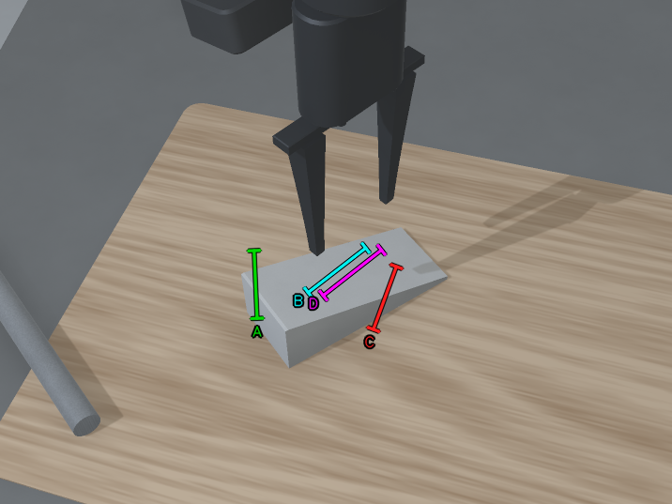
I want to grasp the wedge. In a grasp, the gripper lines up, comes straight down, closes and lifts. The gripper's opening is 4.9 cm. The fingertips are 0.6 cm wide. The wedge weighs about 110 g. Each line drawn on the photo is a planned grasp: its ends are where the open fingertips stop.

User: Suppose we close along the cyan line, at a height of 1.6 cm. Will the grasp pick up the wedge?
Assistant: No.
